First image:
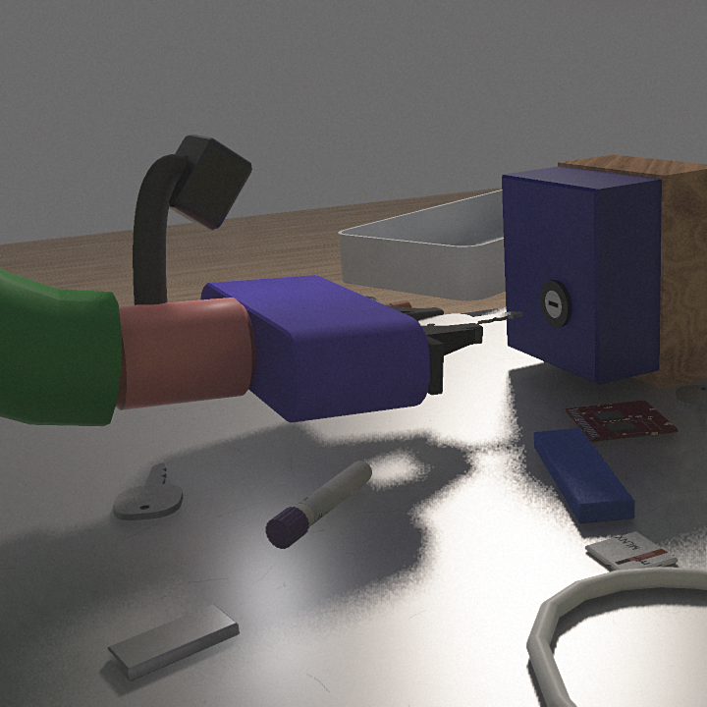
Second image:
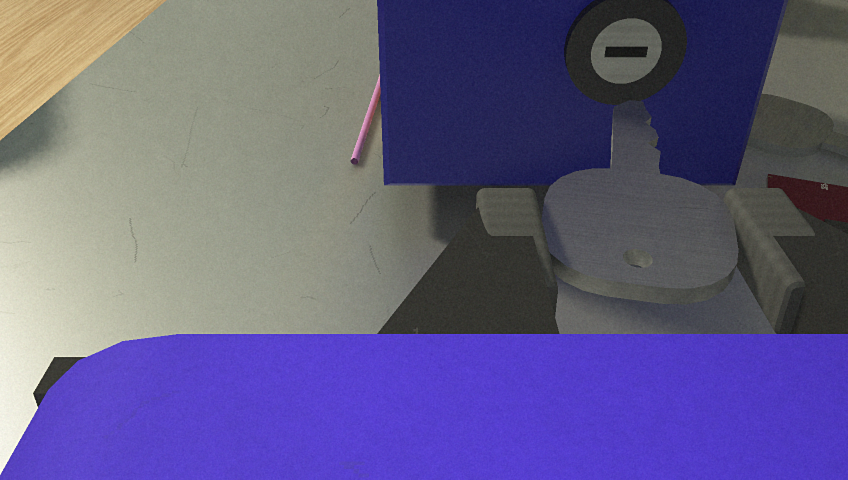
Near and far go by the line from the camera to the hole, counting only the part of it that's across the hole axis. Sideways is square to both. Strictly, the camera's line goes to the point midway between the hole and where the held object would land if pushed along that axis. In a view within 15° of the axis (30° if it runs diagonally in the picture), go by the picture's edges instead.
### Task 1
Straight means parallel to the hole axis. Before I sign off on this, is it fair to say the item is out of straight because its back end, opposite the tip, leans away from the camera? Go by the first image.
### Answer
Yes
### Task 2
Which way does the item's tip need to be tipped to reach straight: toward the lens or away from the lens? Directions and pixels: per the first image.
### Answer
Away from the lens, by 11°.
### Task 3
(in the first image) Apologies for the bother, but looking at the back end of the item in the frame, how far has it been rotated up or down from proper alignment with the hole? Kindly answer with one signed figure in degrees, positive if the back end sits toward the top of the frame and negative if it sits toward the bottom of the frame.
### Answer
+3°
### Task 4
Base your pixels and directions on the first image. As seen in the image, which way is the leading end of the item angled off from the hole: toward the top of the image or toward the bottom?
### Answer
bottom
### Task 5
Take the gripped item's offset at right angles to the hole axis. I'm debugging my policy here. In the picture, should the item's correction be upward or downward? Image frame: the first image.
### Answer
Upward
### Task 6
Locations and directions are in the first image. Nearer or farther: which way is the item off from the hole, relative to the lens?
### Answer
Farther
